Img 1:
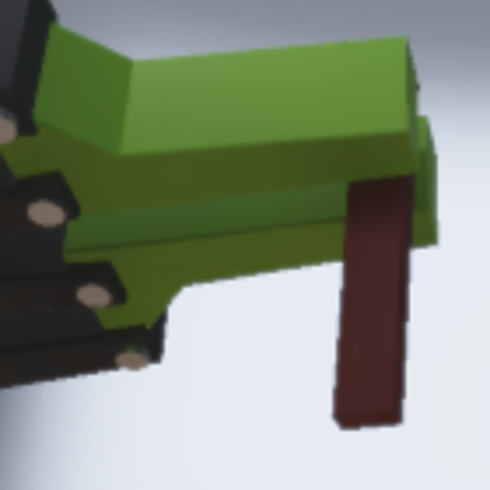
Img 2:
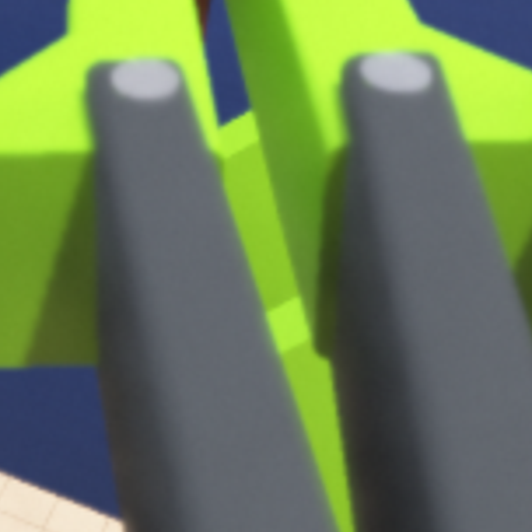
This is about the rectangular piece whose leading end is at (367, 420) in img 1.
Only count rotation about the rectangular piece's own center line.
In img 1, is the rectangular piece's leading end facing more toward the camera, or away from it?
Toward
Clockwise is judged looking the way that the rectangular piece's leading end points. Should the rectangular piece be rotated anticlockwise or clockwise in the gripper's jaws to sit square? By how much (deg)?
Anticlockwise, 4 degrees
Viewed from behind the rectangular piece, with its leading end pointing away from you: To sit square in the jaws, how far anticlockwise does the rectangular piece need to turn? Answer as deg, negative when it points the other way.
4
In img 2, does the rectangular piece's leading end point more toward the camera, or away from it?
Away
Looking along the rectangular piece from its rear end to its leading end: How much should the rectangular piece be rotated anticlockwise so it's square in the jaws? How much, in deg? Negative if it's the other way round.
4
